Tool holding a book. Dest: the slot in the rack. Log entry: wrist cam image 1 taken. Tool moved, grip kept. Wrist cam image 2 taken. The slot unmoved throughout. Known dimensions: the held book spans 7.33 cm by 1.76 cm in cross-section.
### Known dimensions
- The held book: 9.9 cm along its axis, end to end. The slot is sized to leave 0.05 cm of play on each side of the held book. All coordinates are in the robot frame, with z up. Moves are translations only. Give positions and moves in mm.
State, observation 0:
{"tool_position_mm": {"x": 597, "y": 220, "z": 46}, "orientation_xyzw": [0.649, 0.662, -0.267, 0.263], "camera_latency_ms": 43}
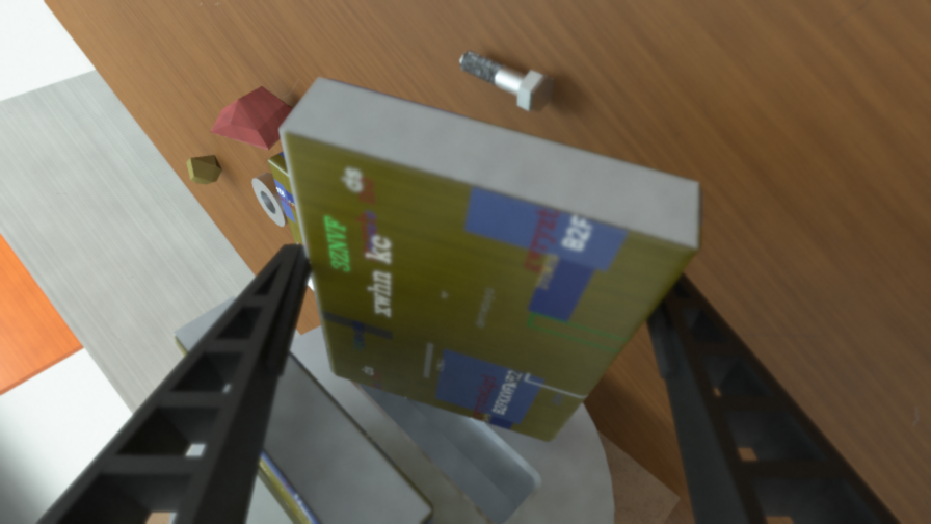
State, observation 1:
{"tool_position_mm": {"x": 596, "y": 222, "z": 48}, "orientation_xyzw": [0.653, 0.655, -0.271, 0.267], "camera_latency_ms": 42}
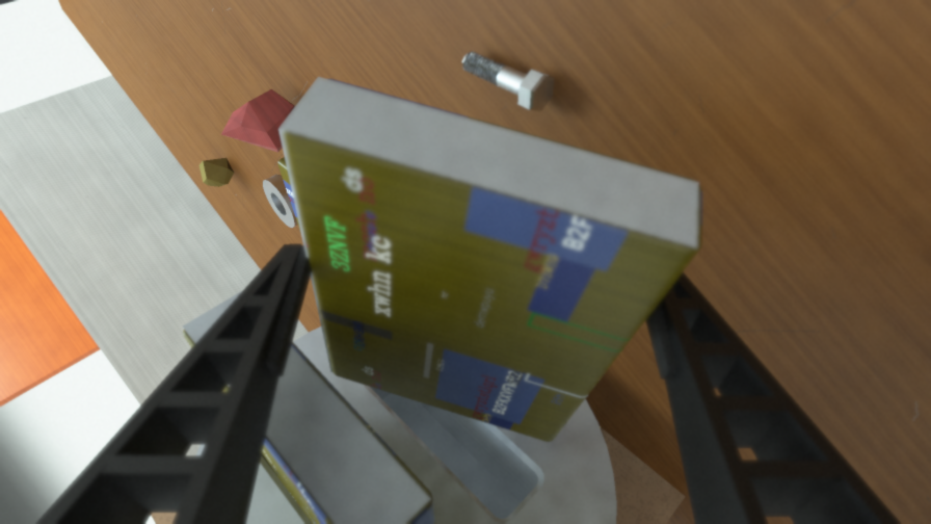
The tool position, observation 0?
{"x": 597, "y": 220, "z": 46}
